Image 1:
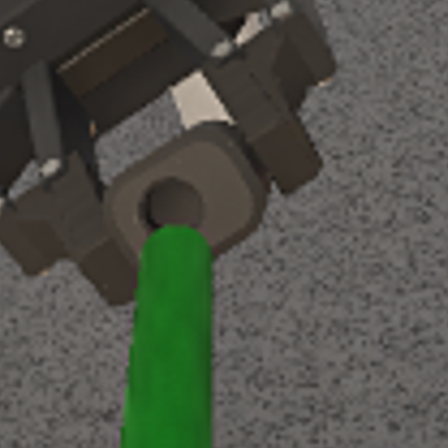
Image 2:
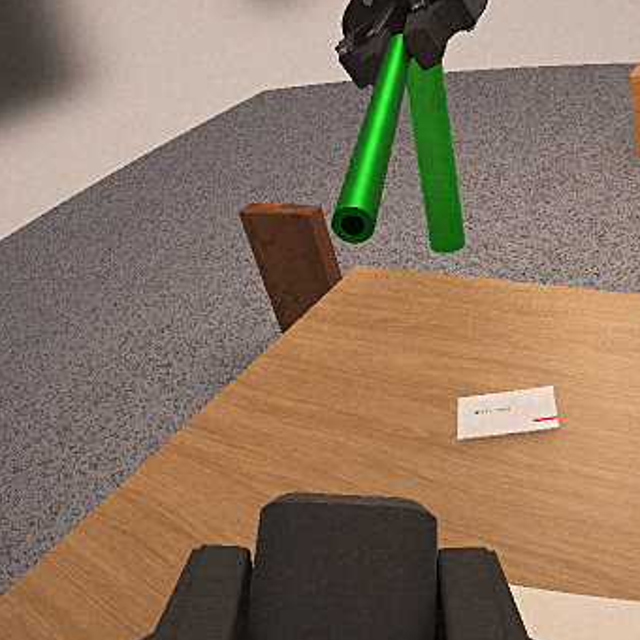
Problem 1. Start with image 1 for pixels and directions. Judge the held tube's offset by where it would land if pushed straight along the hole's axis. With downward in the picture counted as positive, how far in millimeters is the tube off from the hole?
-1.3 mm
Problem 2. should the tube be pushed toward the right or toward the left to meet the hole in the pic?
toward the left
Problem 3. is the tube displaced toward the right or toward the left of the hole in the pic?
toward the right
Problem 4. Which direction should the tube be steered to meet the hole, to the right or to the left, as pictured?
It should be steered to the left.
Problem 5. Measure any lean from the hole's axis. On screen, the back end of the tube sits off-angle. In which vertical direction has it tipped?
Down
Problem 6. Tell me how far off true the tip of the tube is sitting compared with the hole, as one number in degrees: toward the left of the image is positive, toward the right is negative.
4°
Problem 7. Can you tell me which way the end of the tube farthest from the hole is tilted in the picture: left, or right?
Right
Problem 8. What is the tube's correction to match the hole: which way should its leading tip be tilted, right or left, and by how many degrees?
Right, 4 degrees
